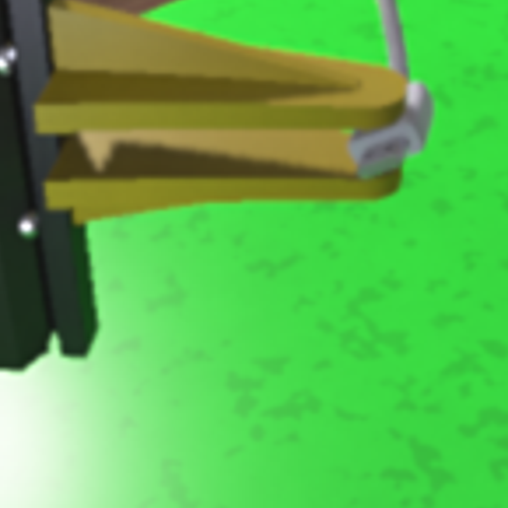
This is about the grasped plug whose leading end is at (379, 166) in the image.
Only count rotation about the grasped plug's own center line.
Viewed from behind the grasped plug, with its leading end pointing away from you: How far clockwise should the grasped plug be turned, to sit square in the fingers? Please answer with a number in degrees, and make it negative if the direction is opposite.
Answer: -28.7
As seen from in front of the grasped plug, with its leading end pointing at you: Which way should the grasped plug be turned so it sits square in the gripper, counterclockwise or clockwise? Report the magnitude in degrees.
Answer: Clockwise, 28.7 degrees
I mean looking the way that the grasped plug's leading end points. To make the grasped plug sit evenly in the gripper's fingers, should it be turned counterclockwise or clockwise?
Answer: Counterclockwise
